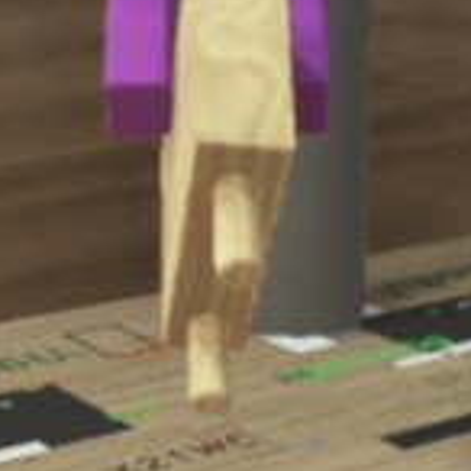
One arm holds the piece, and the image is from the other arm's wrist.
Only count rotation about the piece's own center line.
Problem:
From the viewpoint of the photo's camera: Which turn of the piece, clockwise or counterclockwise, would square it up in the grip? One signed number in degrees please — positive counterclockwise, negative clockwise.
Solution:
8
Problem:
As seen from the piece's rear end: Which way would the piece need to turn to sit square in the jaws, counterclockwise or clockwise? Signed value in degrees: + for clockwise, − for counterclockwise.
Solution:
8
